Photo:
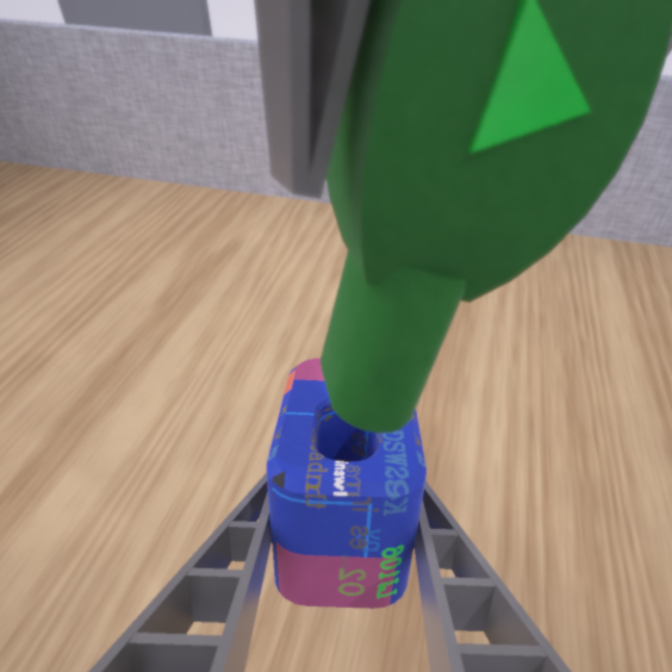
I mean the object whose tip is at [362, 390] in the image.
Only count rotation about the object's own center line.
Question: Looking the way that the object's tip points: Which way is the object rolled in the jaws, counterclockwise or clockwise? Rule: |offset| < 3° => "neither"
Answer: Clockwise
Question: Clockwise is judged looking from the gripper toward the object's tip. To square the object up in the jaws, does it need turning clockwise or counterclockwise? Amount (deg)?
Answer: Counterclockwise, 16°
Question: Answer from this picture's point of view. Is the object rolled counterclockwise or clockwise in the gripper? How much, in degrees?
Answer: Clockwise, 16°
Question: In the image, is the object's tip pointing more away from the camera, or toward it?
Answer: Away
